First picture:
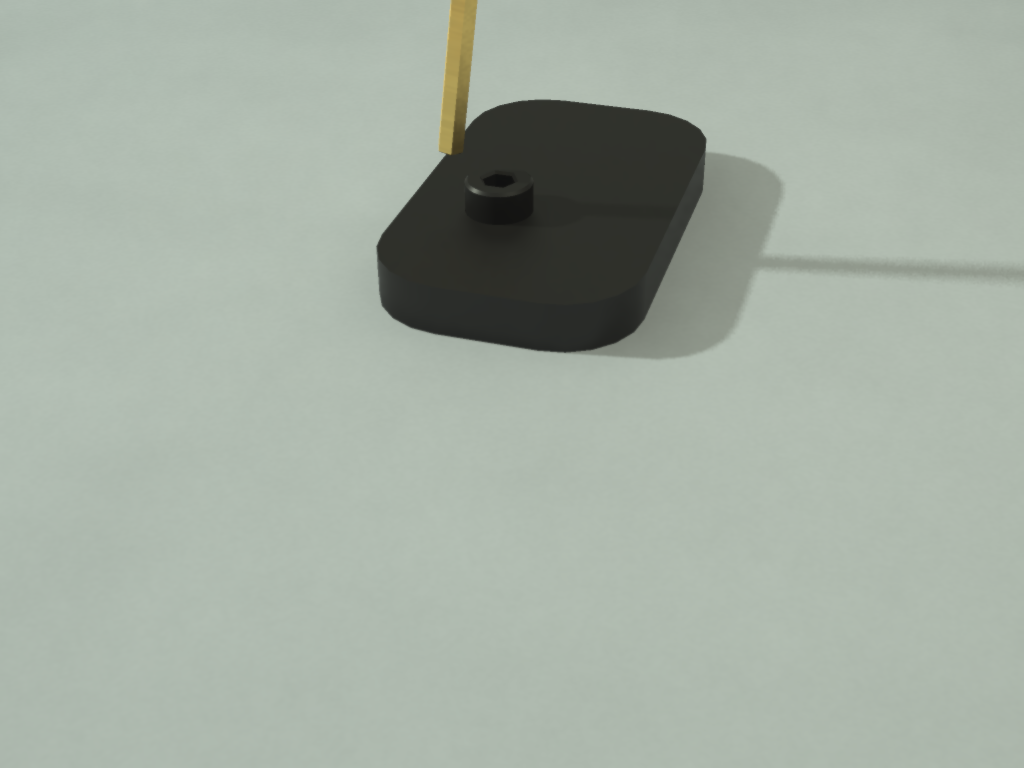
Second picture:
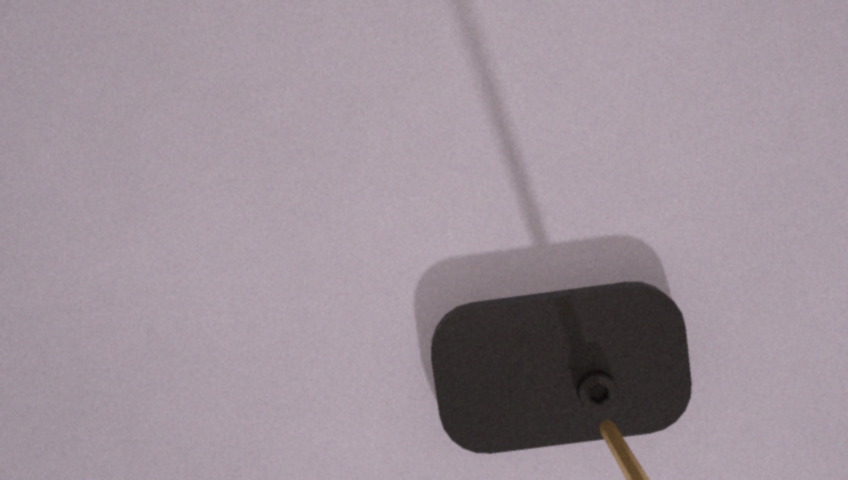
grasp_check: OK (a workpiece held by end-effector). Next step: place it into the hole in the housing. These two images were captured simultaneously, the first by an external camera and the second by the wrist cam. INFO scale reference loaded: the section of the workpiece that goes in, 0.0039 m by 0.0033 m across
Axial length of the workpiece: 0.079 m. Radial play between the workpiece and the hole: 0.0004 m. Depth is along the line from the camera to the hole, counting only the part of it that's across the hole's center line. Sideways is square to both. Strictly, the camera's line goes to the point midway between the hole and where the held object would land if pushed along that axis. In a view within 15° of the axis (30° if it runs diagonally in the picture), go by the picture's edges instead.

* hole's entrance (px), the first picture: (498, 178)
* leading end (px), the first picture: (450, 149)
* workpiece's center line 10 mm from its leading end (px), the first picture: (456, 82)
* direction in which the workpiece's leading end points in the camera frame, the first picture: [-0.11, 0.82, 0.57]
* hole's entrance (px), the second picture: (599, 394)
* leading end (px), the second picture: (606, 427)
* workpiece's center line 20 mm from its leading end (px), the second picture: (620, 450)
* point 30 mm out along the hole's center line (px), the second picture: (624, 440)
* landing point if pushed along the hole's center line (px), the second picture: (604, 422)
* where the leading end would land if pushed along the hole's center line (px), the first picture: (451, 173)

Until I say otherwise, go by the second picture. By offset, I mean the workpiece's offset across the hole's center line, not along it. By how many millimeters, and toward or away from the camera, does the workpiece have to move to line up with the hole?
6.6 mm toward the camera.

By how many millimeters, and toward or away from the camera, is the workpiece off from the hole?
6.6 mm away from the camera.

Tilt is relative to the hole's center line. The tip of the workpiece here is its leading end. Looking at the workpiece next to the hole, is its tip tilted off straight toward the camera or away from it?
Its tip is tilted off away from the camera.

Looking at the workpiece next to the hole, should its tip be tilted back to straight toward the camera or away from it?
Its tip should be tilted back toward the camera.

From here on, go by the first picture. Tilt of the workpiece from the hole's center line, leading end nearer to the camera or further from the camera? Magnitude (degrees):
1° further

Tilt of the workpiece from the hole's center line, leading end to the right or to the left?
left

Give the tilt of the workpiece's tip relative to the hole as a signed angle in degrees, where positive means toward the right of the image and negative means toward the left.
-6°

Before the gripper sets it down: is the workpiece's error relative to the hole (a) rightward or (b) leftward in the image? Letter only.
b
